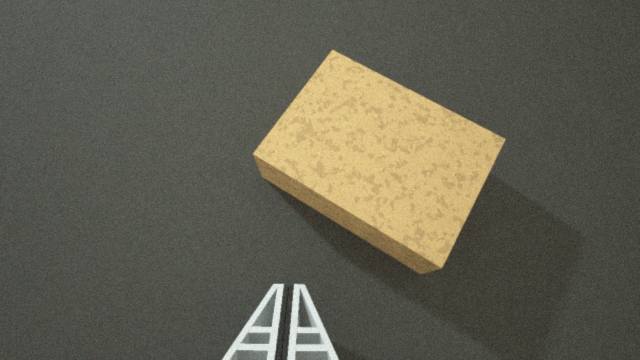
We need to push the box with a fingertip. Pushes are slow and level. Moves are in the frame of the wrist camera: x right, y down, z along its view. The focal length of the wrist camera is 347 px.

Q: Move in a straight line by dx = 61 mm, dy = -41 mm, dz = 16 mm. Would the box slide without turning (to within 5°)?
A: No
